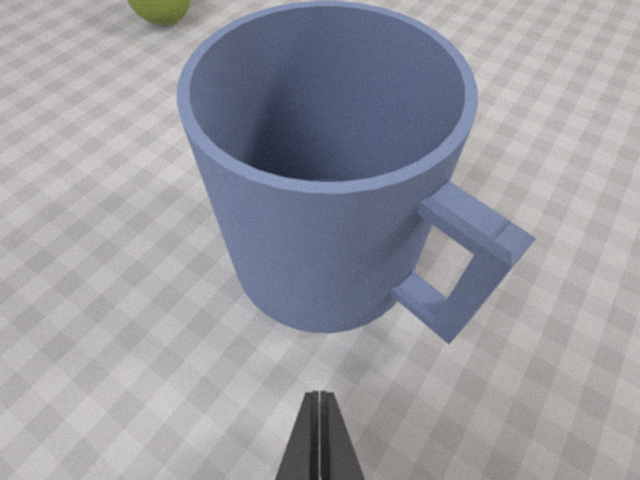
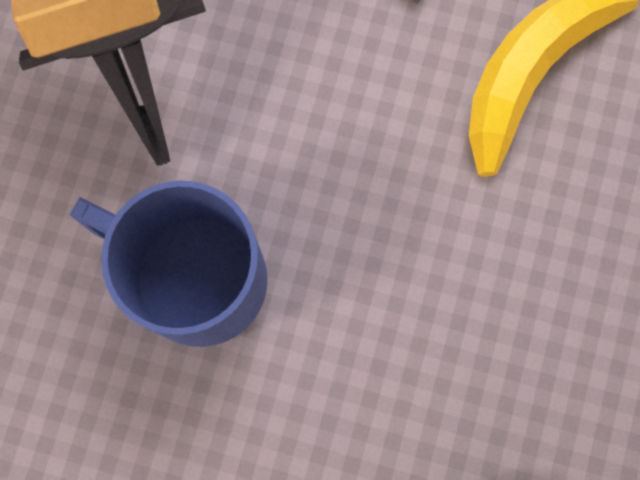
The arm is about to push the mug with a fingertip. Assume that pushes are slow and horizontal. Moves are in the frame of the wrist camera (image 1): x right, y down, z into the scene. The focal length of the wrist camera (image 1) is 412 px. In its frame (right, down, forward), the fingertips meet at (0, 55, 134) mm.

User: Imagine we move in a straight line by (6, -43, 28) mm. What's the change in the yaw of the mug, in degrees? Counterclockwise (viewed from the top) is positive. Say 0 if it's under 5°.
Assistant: 0

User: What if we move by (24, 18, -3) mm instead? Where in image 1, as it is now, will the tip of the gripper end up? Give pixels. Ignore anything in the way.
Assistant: (396, 470)

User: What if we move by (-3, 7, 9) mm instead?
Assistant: (312, 419)
